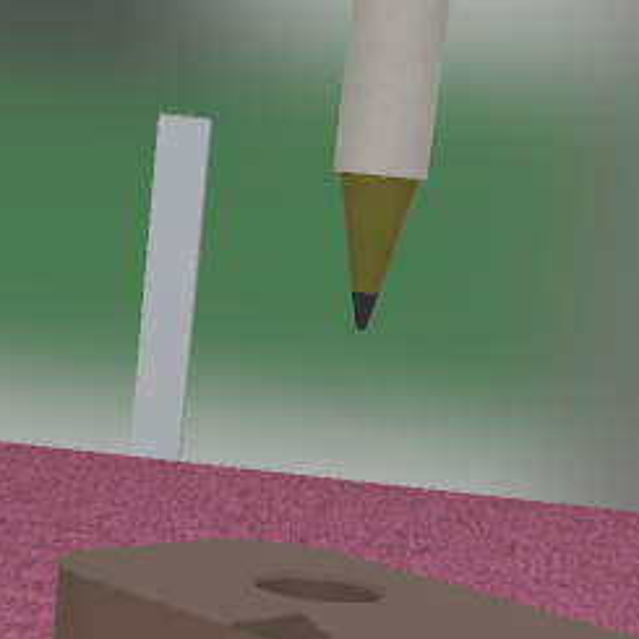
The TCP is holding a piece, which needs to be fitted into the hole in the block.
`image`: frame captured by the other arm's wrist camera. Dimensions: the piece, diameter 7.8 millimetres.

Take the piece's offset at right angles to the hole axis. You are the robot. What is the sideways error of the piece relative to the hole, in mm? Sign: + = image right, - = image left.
+0.9 mm
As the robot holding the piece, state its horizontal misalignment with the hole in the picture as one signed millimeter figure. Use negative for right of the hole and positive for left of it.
-0.9 mm
